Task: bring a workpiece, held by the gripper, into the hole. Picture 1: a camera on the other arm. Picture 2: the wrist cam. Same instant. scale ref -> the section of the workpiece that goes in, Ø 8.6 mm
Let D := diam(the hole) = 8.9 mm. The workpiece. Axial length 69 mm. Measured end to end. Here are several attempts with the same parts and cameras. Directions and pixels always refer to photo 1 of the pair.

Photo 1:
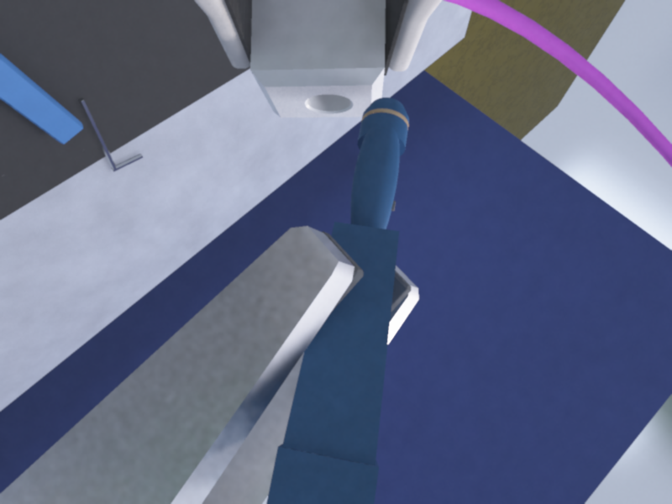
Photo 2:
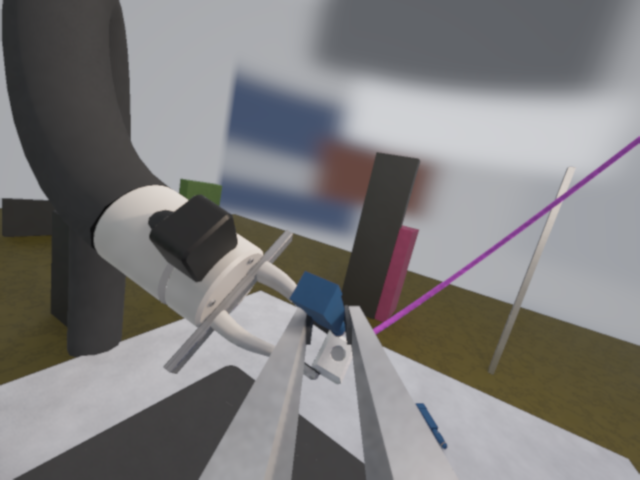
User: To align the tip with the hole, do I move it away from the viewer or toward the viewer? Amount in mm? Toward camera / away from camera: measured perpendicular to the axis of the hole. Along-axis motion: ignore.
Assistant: away, 6 mm
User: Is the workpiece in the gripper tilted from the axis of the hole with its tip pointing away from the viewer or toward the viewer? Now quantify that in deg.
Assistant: away, 16°
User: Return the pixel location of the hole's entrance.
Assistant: [329, 104]

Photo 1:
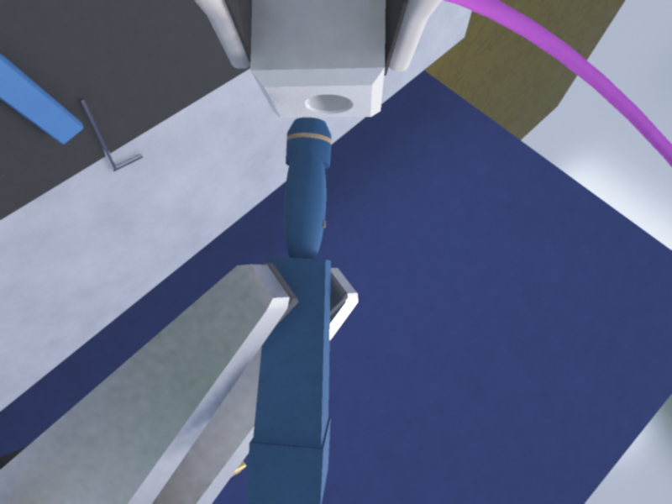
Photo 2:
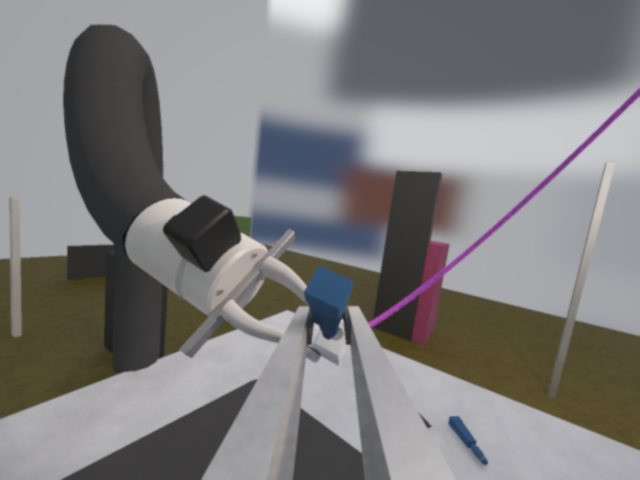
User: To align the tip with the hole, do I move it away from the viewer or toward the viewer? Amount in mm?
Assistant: away, 3 mm
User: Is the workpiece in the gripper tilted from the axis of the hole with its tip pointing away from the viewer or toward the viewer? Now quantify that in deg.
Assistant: toward, 1°
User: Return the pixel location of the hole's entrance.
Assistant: [329, 104]

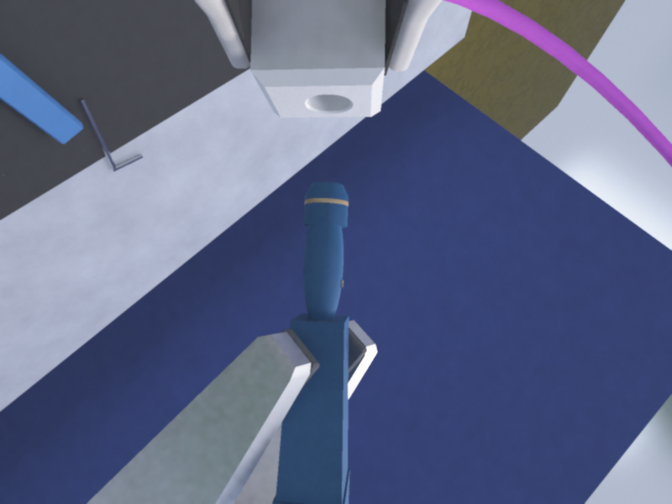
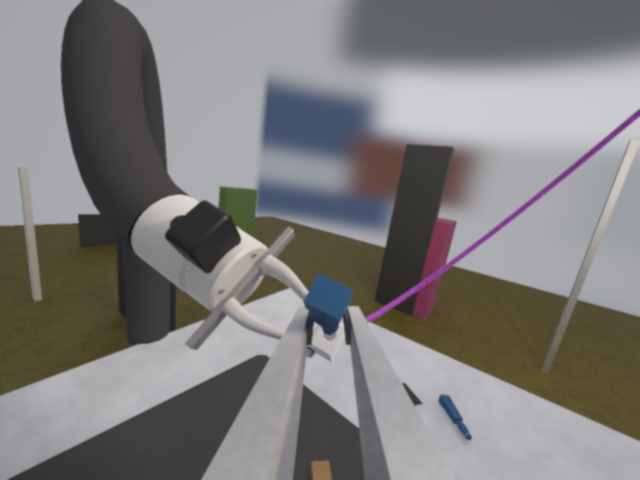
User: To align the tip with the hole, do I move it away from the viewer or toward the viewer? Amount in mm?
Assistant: 0 mm
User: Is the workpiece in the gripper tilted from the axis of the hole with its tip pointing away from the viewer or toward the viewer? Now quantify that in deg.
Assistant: toward, 1°
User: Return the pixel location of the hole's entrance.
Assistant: [329, 104]
